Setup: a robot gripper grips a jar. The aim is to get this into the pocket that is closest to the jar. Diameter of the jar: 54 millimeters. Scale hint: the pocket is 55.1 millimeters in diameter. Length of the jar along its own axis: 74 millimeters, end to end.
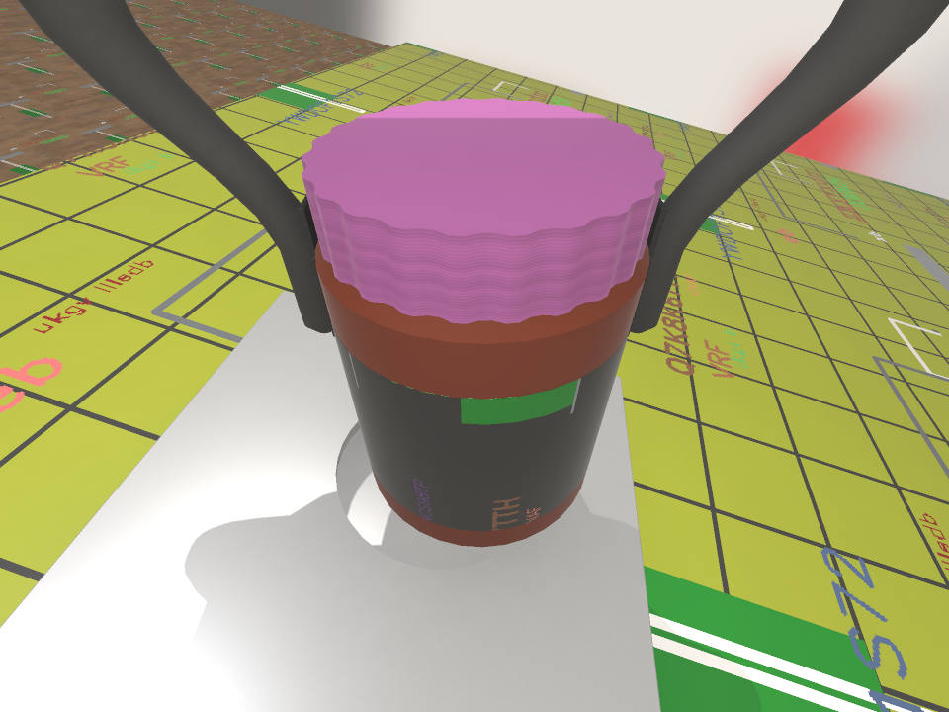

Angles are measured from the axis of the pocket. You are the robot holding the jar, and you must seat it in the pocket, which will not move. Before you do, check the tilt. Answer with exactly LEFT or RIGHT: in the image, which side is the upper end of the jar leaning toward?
LEFT
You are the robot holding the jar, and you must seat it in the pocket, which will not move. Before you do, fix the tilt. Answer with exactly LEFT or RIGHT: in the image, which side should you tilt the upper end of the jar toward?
RIGHT
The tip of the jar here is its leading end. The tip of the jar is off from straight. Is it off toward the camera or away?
away
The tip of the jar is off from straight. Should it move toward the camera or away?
toward
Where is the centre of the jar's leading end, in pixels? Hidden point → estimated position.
(479, 446)
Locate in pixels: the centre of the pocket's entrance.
(439, 467)
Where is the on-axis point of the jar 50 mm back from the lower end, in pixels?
(481, 283)
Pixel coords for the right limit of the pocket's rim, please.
(534, 497)
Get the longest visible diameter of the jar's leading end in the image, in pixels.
196 px
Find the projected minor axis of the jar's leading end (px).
165 px
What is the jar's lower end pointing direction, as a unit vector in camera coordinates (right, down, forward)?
[0.00, 0.72, 0.69]
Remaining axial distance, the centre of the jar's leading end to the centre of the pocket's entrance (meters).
0.0145 m
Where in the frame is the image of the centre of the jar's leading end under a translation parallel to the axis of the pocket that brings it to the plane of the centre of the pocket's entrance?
(468, 476)
